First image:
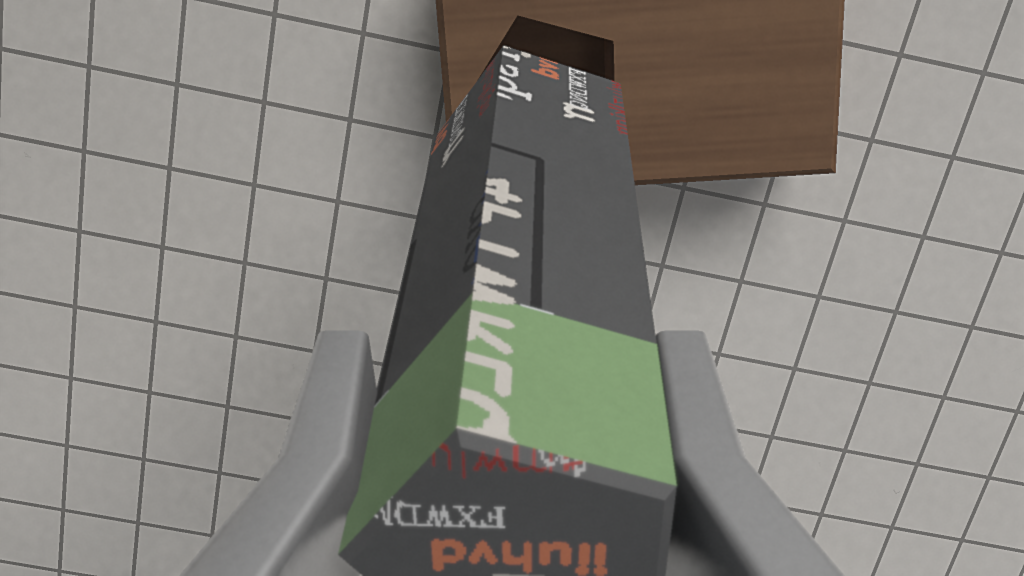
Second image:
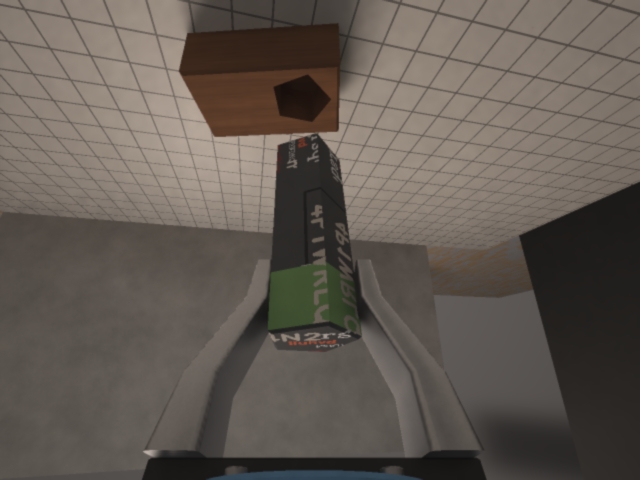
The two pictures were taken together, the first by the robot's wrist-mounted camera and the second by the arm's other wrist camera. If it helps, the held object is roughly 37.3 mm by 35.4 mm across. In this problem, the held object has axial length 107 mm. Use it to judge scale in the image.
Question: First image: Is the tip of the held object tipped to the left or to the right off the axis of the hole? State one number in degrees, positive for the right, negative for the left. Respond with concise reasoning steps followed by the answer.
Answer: Tip at (535, 135)
50 mm back along its center line: (530, 275)
If it were straight, that would be at (542, 205)
The difference has a component of 12.0 px to the left
At about 6.62 px/mm, that's 12.0 / 6.62 = 1.8 mm
Its tail end leans asin(1.8 / 50) = 2° that way, so its tip points to the right
Answer: 2

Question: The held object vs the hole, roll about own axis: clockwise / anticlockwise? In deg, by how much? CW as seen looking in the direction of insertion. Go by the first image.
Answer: 4° clockwise

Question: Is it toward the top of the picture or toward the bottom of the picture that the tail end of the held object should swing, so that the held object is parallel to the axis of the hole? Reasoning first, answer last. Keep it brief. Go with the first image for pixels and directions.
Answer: Tip at (535, 135)
50 mm back along its center line: (530, 275)
If it were straight, that would be at (542, 205)
The difference has a component of 73.0 px toward the bottom of the picture
At about 6.31 px/mm, that's 73.0 / 6.31 = 11.6 mm
Its tail end leans asin(11.6 / 50) = 13° that way, so its tip points toward the top of the picture
Answer: up

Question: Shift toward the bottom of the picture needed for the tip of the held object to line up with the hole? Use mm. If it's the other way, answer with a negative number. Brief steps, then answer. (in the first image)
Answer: Tip at (535, 135), hole at (547, 94)
Gap along the axis ≈ 46.0 mm
Pushed straight in, it lands at (531, 95)
Its miss has a component of 1.0 px toward the bottom of the picture
Scale that way ≈ 4.21 px/mm
Offset = 1.0 / 4.21 = 0.2 mm
Answer: -0.2

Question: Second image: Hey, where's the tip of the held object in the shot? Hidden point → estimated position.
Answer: (306, 159)

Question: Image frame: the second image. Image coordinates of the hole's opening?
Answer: (301, 100)

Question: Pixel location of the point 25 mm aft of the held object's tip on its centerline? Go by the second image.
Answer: (307, 189)

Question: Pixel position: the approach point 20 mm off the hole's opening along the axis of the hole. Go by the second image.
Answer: (300, 125)

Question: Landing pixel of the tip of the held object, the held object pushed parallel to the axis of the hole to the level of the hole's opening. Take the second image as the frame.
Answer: (307, 100)

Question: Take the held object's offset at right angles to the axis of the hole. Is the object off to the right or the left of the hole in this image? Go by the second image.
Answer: The right

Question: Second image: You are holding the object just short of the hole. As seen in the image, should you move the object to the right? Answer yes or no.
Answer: No

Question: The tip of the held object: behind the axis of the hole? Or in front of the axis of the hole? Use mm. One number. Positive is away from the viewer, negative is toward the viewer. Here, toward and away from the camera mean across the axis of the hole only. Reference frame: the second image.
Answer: -0.4
